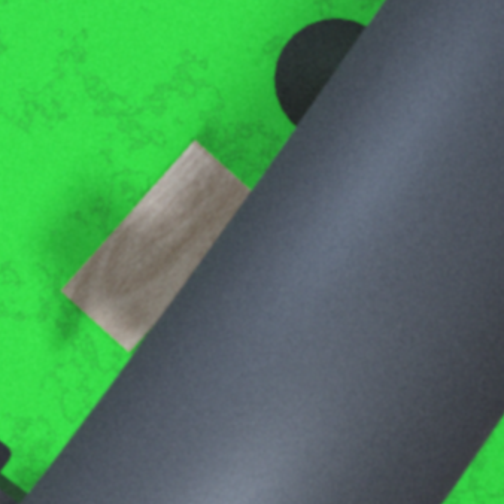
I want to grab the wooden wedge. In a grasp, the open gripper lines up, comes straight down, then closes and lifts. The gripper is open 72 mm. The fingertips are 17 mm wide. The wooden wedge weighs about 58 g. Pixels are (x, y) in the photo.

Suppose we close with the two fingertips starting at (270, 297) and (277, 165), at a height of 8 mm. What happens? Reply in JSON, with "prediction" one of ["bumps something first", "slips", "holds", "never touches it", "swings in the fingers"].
{"prediction": "slips"}
